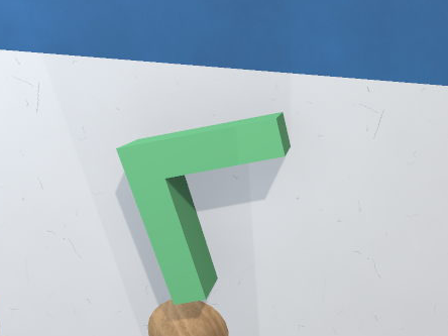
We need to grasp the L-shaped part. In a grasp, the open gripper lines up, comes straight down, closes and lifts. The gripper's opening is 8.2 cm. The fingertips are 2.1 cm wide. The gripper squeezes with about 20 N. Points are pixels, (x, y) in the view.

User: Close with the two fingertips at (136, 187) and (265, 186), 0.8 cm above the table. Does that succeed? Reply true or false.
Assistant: true
